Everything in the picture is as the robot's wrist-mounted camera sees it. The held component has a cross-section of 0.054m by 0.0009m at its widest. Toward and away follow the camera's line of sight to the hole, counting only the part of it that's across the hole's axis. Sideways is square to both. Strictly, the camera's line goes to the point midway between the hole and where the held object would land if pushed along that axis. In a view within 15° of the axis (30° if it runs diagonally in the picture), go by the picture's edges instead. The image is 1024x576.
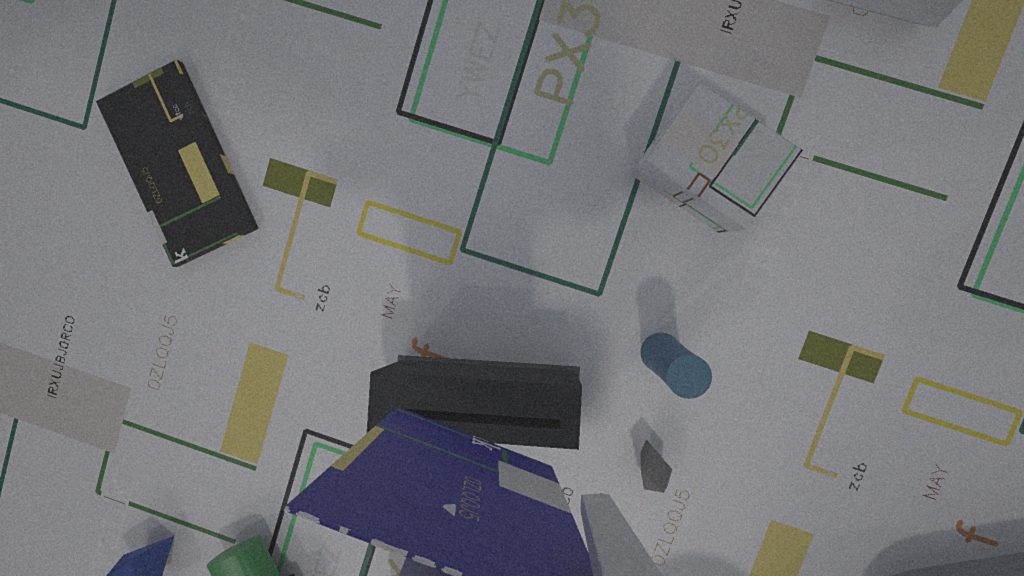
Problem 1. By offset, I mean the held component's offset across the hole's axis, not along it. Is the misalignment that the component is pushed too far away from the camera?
Yes
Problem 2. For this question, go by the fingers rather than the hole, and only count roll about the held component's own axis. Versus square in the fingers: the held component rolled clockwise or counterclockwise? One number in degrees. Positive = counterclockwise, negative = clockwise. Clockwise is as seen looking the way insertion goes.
-24.5
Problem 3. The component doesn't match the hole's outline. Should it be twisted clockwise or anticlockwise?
anticlockwise
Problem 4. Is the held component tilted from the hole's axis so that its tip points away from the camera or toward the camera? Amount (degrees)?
away, 4.8°
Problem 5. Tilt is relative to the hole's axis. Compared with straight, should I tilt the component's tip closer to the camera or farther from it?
Closer to the camera.
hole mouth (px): [479, 418]
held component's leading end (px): [474, 437]
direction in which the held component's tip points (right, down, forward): [-0.04, 0.07, 1.00]
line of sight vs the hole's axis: 15.1°
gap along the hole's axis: 11.5 mm
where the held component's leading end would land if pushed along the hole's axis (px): [479, 428]
